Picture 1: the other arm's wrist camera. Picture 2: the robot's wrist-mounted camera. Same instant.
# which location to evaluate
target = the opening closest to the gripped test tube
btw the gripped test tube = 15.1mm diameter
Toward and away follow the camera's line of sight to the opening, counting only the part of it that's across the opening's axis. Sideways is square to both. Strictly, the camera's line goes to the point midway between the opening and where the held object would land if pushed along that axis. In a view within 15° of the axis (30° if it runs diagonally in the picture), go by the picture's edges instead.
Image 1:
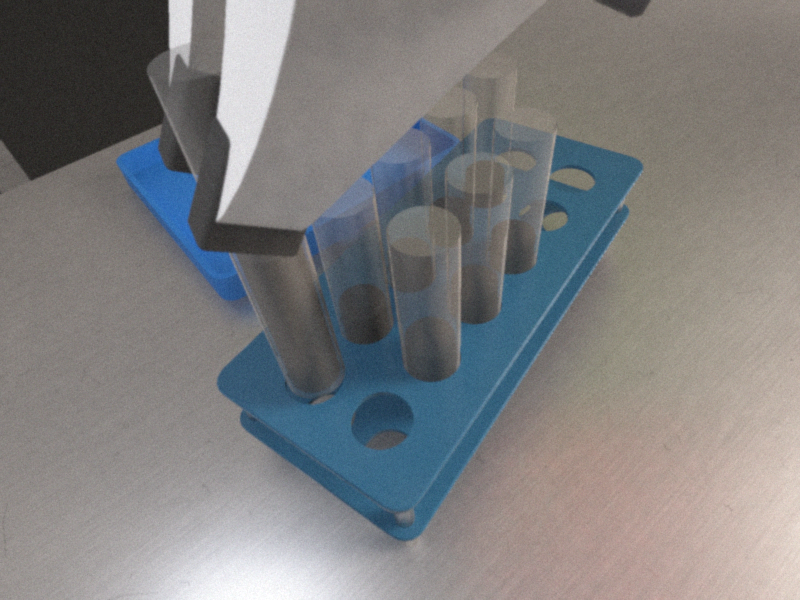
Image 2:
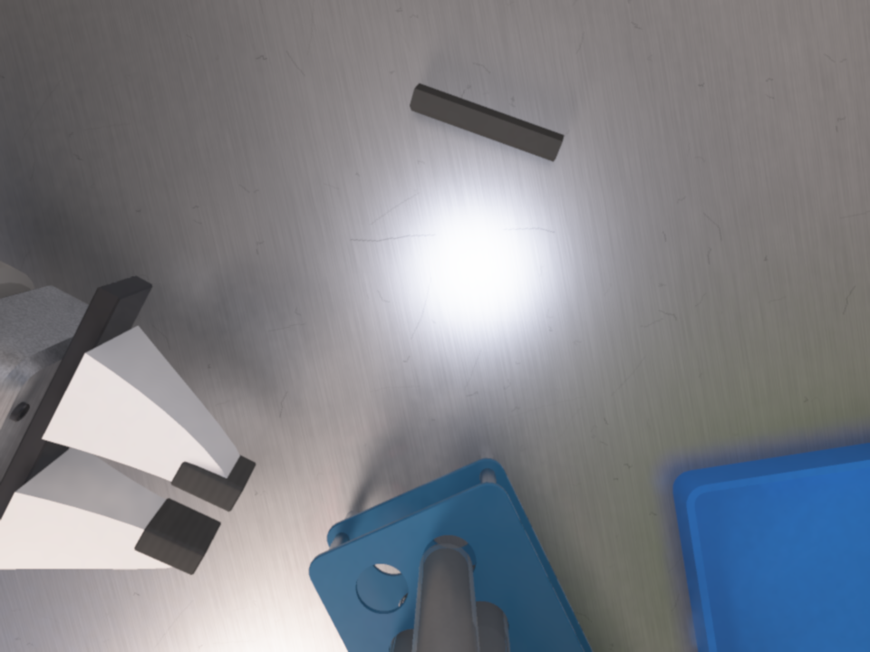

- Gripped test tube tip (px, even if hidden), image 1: (316, 375)
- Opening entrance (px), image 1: (314, 378)
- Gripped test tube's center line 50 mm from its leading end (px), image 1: (260, 223)
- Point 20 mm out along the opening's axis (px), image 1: (297, 332)
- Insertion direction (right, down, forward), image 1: [0.08, 0.65, 0.76]
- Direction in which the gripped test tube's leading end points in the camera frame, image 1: [0.11, 0.68, 0.72]
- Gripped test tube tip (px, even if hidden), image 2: (445, 566)
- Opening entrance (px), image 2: (449, 560)
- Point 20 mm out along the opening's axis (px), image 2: (445, 602)
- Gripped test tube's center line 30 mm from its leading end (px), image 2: (445, 635)
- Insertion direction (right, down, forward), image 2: [0.07, -0.10, 0.99]
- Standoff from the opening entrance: 2 mm
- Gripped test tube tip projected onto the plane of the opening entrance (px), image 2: (446, 562)
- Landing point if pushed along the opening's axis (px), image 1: (318, 379)
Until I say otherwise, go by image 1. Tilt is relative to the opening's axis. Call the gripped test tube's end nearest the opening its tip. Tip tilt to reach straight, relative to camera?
3.0° away from the camera.
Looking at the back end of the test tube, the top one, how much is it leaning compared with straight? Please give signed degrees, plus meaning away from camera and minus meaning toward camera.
+3.0°
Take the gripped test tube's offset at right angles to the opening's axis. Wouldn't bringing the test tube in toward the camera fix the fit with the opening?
No
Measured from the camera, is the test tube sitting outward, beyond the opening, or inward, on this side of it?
Inward
